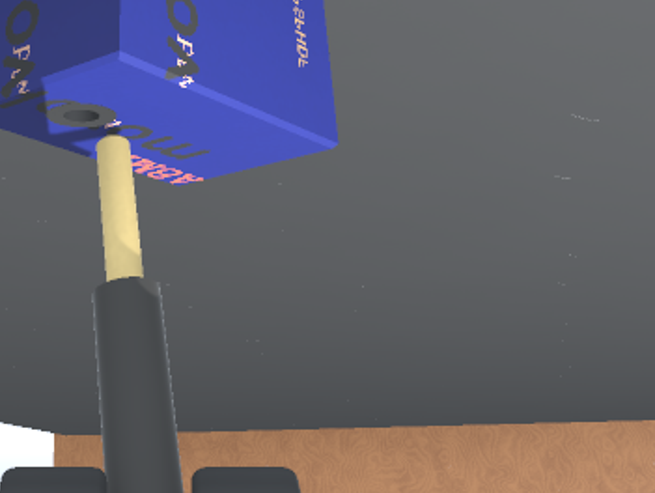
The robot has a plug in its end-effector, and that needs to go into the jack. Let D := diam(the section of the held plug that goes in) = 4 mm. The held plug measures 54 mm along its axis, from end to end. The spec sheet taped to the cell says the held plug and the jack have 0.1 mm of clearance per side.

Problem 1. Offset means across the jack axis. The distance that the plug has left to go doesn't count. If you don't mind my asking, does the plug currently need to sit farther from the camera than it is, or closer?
closer
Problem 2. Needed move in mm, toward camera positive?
4.6 mm
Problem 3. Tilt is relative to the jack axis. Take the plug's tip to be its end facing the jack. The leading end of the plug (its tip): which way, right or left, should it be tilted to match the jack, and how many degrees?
Right, 5.6°
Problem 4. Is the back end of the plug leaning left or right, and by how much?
Right, 5.6°
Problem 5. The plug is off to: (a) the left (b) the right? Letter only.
b
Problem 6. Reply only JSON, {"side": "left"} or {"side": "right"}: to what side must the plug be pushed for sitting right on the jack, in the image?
{"side": "left"}
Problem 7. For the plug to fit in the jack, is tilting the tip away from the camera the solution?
No
